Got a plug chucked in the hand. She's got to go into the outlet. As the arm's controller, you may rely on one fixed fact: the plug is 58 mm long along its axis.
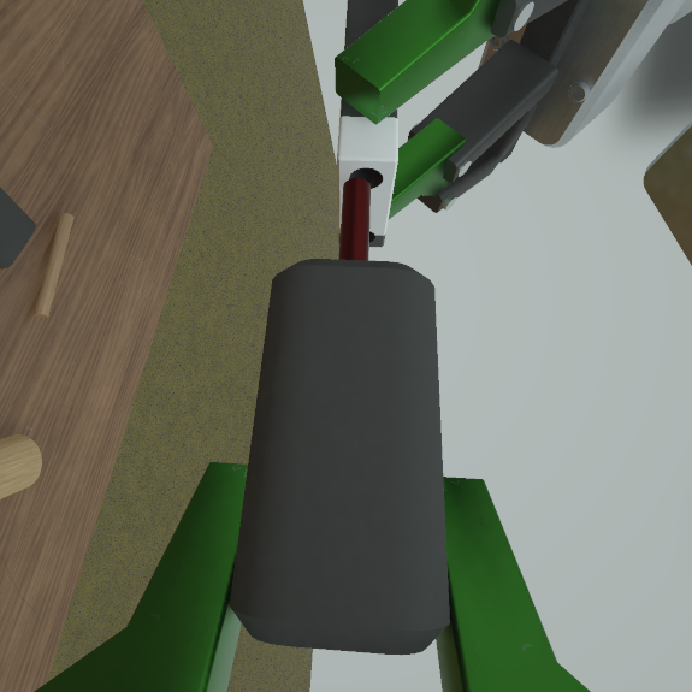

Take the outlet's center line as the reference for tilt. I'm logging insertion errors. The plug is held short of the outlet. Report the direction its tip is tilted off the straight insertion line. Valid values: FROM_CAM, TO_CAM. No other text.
FROM_CAM
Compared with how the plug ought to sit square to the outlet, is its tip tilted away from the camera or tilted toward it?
Away from the camera
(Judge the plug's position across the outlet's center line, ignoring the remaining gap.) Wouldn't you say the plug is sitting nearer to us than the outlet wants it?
Yes
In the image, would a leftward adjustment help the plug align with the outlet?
No
